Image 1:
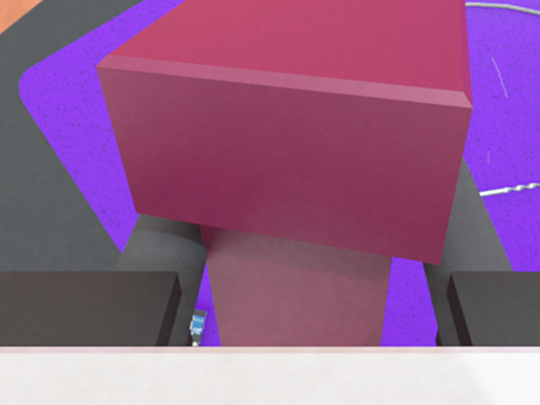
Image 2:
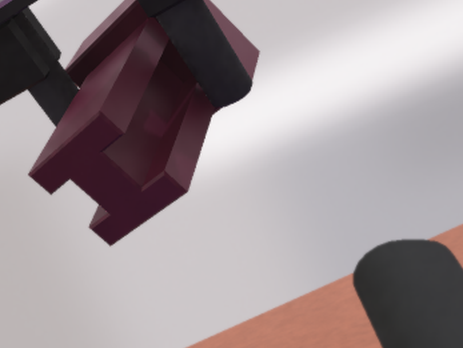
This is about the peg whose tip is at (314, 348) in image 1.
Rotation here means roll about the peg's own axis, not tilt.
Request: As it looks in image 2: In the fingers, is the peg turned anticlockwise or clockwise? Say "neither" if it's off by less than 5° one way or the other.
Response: anticlockwise

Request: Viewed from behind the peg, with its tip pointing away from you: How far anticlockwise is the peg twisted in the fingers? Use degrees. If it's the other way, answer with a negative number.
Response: -13
